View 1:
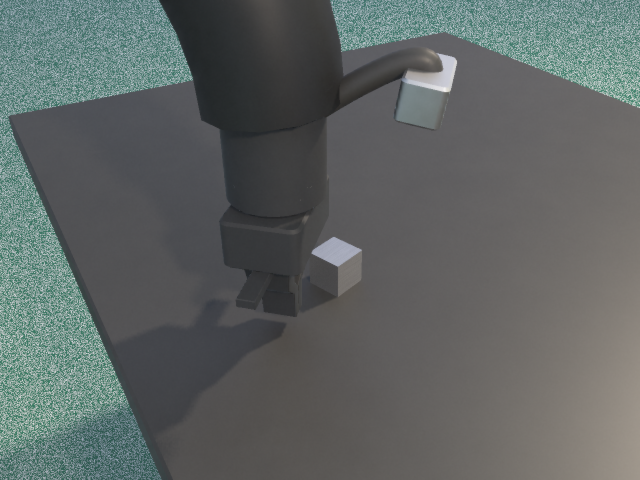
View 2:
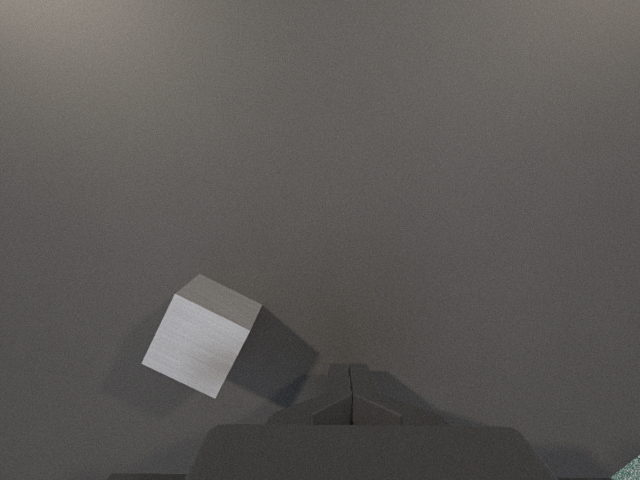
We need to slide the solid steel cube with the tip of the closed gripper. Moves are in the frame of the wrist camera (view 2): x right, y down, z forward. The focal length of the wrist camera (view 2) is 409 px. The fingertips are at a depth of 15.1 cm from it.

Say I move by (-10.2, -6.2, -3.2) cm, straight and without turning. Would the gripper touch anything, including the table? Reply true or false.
true

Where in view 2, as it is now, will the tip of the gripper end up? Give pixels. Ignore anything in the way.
(4, 221)

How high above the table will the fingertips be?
3.3 cm

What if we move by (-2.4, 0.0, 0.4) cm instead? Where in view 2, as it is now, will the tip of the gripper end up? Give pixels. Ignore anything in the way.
(284, 388)
